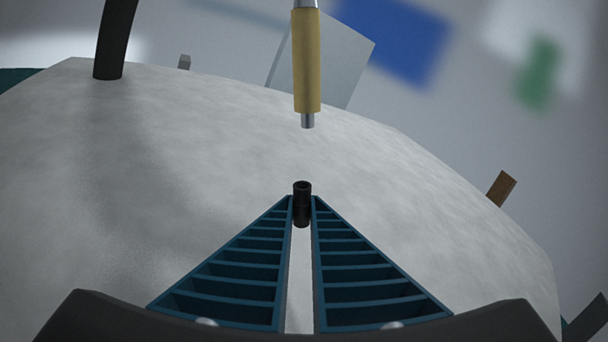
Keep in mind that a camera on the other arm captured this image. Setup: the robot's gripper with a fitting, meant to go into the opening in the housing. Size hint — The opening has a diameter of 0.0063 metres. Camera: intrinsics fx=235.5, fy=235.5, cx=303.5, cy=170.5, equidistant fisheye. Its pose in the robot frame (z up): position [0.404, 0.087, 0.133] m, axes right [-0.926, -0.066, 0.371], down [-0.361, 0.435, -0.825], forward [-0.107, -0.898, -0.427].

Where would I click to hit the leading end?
[307, 126]
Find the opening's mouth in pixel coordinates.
[302, 185]
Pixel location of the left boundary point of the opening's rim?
[295, 185]
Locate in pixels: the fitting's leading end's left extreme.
[300, 126]
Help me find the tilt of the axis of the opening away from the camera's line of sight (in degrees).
58.5
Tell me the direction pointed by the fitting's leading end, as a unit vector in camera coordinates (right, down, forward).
[0.02, 0.87, 0.50]
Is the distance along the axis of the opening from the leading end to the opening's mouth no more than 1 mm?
No
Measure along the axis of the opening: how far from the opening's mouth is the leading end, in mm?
29 mm
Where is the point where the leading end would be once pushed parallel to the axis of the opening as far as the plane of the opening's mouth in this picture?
[305, 185]
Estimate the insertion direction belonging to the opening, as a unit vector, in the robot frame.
[-0.35, -0.04, -0.94]
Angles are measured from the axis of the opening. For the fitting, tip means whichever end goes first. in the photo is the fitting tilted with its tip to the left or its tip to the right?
right
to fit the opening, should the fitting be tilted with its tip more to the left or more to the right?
left
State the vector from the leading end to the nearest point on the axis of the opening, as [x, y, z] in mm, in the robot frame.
[1.6, -0.3, -0.6]
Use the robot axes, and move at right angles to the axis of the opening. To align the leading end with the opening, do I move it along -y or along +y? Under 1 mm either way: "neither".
neither
